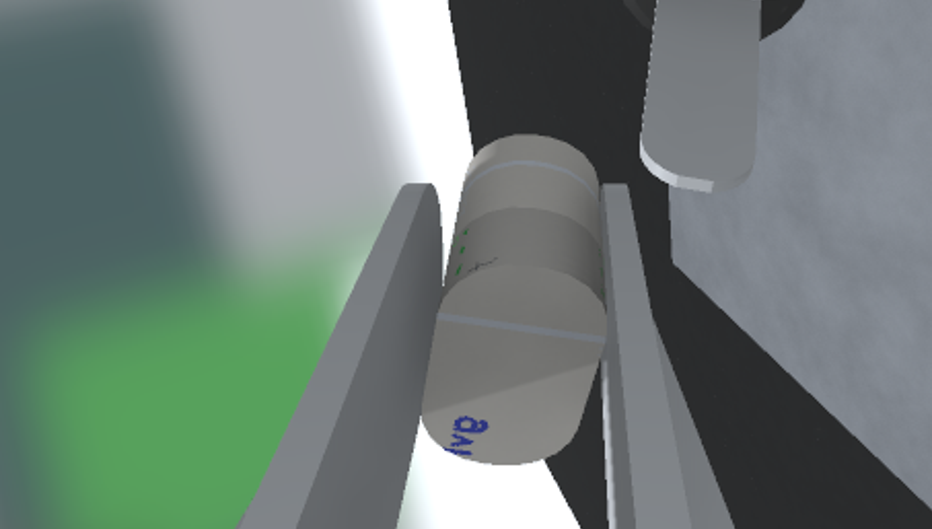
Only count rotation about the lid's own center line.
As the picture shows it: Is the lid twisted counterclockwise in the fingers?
No
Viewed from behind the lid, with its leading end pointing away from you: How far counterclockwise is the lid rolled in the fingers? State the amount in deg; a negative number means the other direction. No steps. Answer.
-11.4
